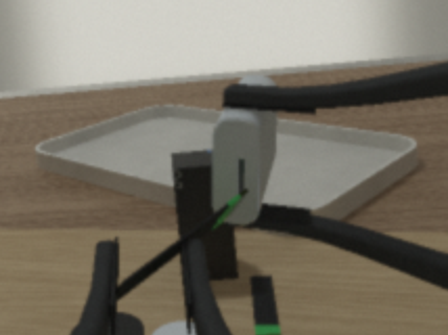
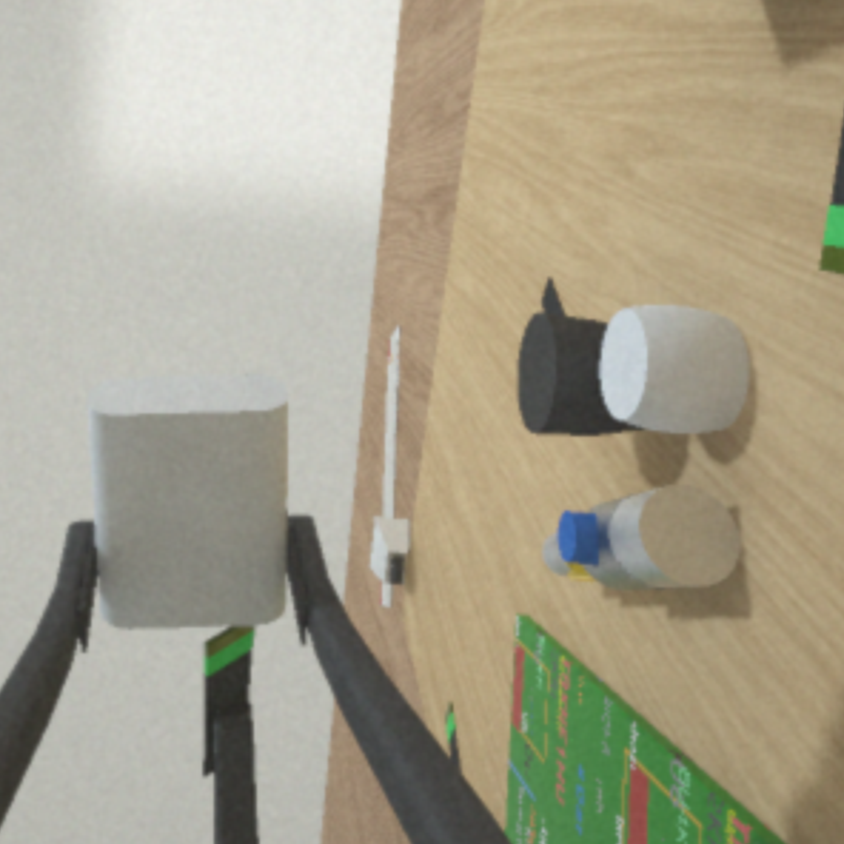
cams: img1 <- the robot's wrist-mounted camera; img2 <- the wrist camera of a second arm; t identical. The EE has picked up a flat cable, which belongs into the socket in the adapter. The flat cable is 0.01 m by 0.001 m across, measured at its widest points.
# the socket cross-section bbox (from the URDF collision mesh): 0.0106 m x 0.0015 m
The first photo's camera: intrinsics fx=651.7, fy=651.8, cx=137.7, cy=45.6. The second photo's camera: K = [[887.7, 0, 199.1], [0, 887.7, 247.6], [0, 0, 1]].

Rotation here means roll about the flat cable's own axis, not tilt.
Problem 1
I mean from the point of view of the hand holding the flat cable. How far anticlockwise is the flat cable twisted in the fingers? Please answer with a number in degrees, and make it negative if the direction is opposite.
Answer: -31.5
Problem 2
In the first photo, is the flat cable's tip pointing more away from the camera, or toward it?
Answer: Away
